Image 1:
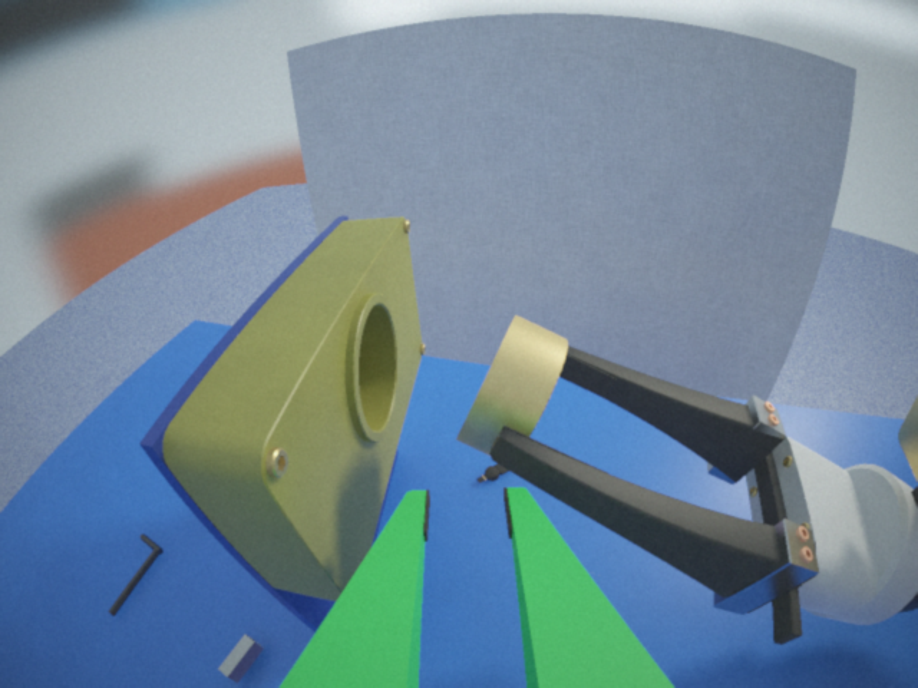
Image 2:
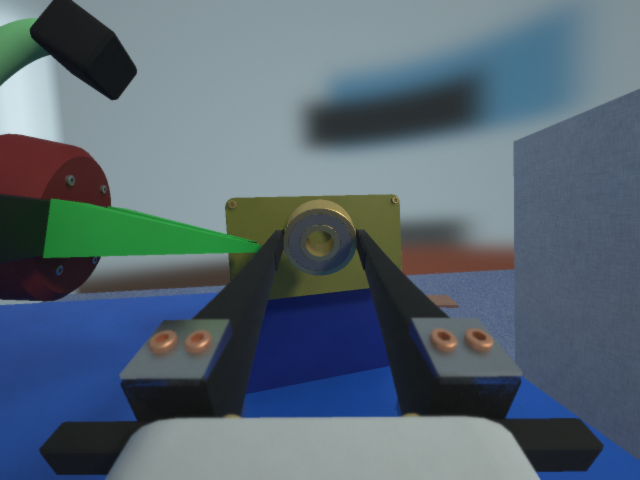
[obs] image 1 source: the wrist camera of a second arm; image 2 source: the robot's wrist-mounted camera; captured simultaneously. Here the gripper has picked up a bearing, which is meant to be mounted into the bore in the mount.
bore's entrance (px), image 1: (380, 367)
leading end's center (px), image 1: (485, 377)
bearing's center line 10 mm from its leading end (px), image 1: (513, 390)
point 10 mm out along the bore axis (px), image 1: (407, 368)
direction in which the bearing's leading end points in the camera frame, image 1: [-0.90, -0.43, 0.10]
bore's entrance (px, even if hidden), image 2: (318, 234)
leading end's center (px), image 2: (319, 232)
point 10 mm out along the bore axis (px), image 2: (321, 235)
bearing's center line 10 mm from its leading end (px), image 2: (320, 238)
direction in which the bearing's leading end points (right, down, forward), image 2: [0.00, -0.40, 0.92]
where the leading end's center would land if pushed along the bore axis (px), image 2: (308, 231)
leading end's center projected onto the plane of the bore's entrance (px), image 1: (373, 375)

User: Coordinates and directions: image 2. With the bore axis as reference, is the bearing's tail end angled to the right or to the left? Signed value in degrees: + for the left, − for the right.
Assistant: 13

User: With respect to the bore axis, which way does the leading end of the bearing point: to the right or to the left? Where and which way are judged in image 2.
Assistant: right

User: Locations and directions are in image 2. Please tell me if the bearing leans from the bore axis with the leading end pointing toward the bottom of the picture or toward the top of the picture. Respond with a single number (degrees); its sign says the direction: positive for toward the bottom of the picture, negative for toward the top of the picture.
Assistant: -21

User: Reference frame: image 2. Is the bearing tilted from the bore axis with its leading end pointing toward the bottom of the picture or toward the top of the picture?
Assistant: up

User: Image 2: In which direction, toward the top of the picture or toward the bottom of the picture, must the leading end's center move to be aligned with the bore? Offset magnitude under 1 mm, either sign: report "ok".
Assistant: down

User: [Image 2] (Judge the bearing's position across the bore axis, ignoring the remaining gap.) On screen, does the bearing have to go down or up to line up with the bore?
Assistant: Down

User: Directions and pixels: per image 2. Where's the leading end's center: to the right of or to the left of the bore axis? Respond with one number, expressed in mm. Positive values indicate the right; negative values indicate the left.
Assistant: -8

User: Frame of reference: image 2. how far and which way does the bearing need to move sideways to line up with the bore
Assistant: 8 mm right
